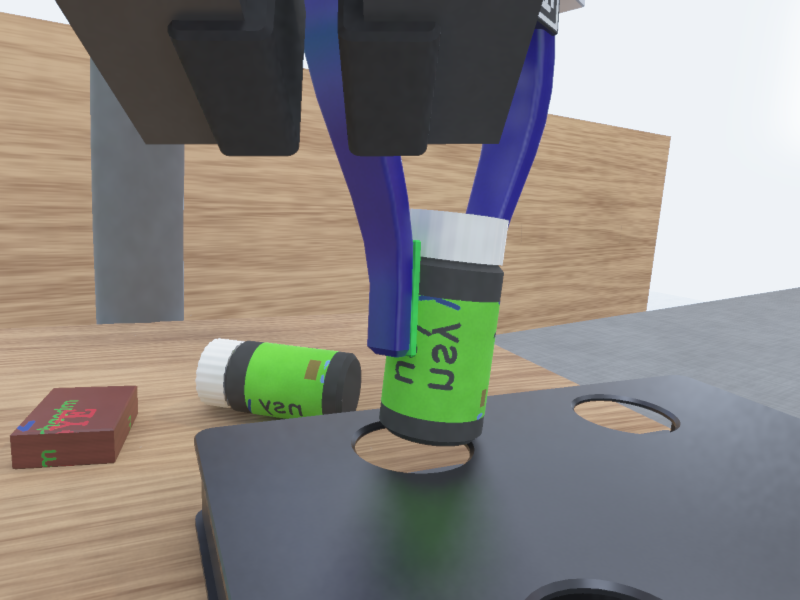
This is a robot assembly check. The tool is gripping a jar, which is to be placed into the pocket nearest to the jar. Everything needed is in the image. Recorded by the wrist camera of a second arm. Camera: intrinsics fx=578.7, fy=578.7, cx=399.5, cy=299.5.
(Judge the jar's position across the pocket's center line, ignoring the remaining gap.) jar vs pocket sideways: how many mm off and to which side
4 mm, right

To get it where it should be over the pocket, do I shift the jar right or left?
left

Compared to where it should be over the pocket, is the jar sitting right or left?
right

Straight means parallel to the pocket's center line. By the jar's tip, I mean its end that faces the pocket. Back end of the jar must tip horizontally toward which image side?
Left

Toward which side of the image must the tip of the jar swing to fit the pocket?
Right

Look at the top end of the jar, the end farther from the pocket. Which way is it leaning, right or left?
Right

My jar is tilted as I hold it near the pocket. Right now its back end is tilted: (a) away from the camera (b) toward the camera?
a

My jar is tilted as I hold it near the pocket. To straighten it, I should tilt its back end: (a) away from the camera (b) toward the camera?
b

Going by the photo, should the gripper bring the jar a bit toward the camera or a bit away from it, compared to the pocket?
A bit toward the camera, 6 mm.

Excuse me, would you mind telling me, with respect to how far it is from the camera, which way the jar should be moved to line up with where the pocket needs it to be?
Nearer the camera

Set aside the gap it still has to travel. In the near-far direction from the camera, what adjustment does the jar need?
Move it nearer the camera.
